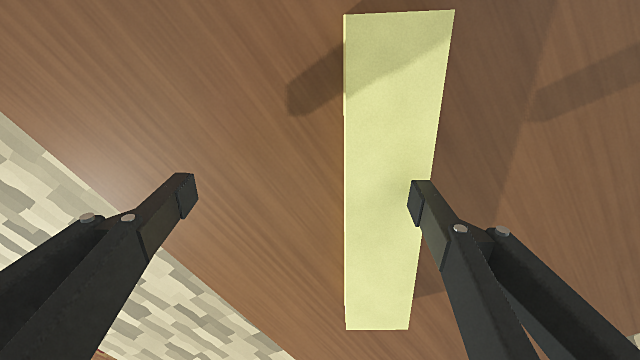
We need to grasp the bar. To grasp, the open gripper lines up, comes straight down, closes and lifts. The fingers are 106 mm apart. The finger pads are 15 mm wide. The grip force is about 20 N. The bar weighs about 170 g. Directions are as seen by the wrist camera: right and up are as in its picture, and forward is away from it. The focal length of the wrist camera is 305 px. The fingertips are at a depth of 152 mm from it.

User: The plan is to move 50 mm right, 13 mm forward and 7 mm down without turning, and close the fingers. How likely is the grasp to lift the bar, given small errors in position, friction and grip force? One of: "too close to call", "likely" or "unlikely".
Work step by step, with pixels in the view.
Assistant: Open fingertips: [299, 198] and [494, 204]
Their height above the table: 19 mm
Way in: clear.
The fingers overlap it by 4 mm from their tips.
Width at the pads: 42 mm
Once gripped, the pads press on it head-on.
Weight: about 170 g
Center of mass: [381, 203], 7 mm horizontally from the middle of where it's gripped
The pads can hold that.
Answer: likely

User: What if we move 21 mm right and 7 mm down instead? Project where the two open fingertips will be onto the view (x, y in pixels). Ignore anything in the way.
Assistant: [238, 199] and [450, 206]

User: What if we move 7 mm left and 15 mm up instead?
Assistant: [183, 157] and [395, 163]

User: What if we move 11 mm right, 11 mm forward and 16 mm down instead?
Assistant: [225, 216] and [423, 222]

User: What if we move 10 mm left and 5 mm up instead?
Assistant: [176, 176] and [388, 183]

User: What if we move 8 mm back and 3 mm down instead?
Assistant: [190, 193] and [413, 200]

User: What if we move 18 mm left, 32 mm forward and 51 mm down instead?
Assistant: [188, 268] and [364, 274]
